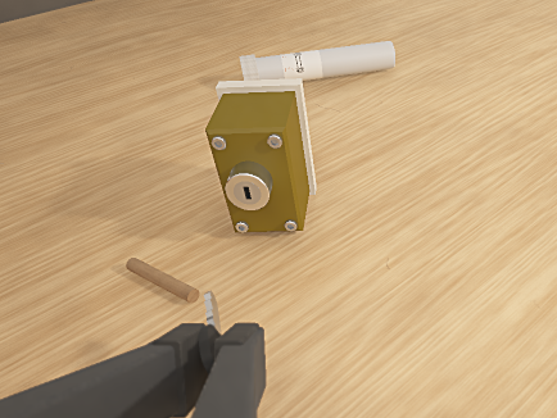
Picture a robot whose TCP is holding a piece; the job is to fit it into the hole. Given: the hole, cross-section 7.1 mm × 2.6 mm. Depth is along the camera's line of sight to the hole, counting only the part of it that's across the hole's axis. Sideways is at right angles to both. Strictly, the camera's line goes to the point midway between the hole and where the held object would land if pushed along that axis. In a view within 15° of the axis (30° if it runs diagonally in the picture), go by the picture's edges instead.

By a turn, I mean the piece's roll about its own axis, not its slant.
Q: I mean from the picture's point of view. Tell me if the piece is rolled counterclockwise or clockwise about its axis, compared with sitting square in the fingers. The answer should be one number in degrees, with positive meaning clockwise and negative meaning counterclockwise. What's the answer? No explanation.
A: -13
